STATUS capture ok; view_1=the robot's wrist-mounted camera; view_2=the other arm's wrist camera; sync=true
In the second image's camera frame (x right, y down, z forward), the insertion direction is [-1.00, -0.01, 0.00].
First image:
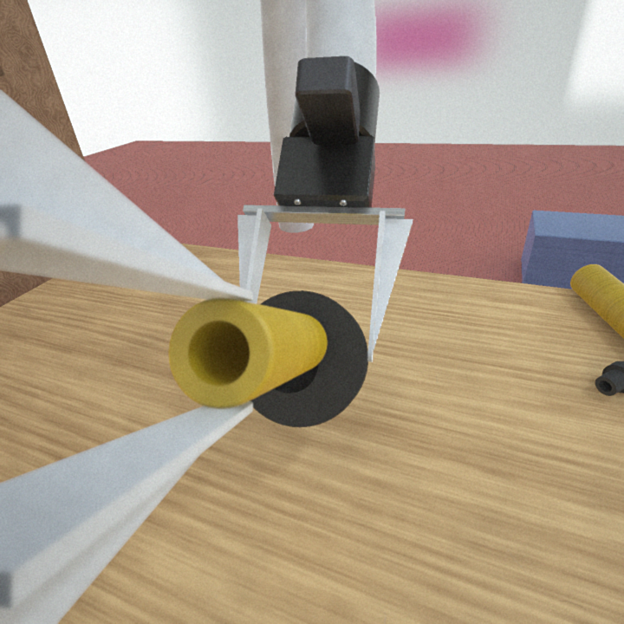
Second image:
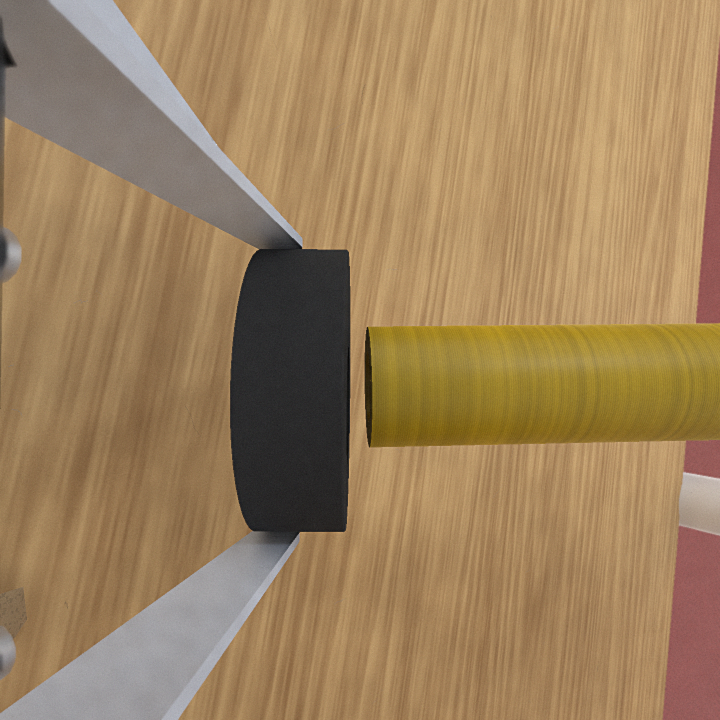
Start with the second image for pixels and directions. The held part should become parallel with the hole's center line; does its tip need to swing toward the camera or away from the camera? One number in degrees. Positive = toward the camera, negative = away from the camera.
-2

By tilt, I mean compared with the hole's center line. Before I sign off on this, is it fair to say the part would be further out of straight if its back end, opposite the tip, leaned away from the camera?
Yes

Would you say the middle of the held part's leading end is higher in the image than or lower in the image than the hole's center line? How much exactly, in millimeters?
higher, 5.7 mm

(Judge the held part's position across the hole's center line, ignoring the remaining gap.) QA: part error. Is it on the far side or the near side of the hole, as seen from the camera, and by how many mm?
Near side, 14.0 mm

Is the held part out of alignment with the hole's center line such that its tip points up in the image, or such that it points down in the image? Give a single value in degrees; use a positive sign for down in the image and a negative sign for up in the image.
1

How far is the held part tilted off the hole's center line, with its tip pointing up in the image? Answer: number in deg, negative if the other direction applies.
-1
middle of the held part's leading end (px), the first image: [298, 342]
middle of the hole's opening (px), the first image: [288, 362]
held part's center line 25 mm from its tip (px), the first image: [289, 343]
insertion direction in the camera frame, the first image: [0.19, 0.09, 0.98]
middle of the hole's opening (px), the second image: [348, 404]
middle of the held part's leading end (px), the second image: [367, 386]
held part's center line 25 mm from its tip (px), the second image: [449, 385]
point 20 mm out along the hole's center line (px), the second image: [408, 404]
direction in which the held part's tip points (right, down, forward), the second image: [-1.00, 0.01, -0.05]
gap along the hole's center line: 6.3 mm
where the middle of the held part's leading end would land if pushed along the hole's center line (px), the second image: [347, 386]
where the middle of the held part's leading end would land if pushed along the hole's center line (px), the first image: [300, 342]

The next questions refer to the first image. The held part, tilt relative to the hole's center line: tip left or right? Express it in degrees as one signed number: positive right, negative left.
-1

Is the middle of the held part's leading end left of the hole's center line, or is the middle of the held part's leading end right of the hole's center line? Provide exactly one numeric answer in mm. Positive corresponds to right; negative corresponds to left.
7.8

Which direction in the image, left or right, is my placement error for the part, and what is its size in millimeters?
Right, 7.8 mm
